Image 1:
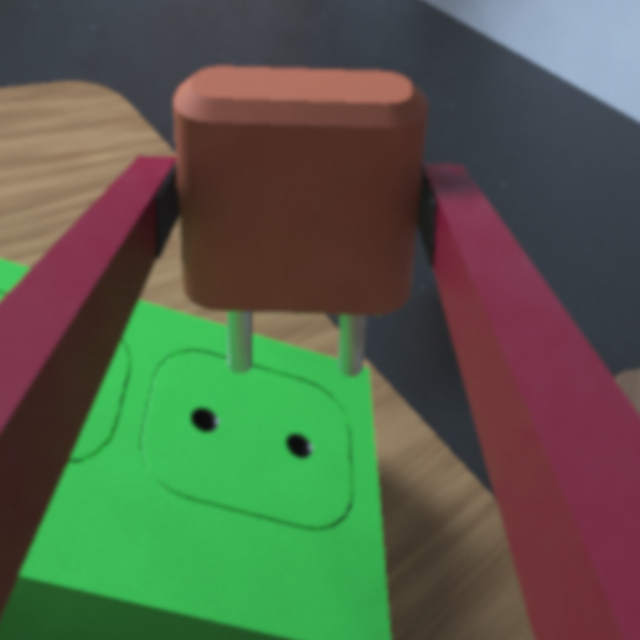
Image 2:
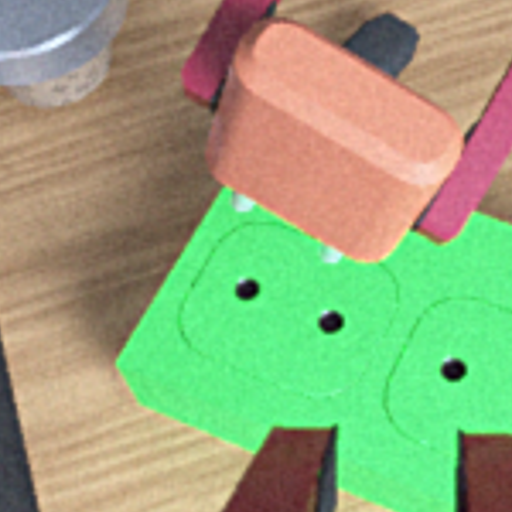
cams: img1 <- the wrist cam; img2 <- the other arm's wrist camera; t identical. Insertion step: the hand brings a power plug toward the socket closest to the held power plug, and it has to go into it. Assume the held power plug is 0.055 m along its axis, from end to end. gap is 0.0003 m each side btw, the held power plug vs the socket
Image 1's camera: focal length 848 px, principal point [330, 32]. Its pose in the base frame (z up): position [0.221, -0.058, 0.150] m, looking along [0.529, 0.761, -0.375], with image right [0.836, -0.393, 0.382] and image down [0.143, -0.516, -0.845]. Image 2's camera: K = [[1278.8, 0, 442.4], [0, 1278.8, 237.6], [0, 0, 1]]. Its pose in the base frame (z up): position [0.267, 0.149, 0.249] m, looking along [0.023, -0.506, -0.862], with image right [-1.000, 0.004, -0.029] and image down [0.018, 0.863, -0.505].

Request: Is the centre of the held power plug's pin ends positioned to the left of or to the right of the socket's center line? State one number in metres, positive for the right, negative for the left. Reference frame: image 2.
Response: 0.003
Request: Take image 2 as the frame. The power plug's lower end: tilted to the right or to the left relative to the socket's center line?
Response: Left
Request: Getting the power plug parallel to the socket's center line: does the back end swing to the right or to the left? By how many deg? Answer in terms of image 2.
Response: Left, 15°
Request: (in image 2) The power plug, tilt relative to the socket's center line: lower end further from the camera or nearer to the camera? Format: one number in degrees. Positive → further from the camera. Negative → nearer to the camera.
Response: 14
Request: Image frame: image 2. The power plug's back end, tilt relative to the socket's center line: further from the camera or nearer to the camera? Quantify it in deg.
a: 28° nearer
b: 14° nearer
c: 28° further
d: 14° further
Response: b
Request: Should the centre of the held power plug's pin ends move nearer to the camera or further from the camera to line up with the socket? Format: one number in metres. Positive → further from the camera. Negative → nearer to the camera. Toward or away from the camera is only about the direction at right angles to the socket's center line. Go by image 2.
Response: -0.004
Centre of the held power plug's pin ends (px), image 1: [295, 367]
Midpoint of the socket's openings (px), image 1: [252, 432]
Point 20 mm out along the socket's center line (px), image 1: [290, 358]
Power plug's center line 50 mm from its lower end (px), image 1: [301, 116]
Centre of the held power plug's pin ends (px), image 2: [285, 228]
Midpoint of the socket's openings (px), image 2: [288, 305]
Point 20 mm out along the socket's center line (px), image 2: [274, 256]
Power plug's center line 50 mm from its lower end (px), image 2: [346, 108]
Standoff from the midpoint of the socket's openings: 0.023 m
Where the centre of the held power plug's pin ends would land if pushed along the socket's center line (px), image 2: [300, 285]
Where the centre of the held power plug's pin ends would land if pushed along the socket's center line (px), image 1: [249, 455]
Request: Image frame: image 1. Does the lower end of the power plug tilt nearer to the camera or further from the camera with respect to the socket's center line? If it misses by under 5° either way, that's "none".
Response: Further
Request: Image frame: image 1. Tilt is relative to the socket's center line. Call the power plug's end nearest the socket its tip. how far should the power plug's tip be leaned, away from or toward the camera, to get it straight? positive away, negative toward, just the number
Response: -7°
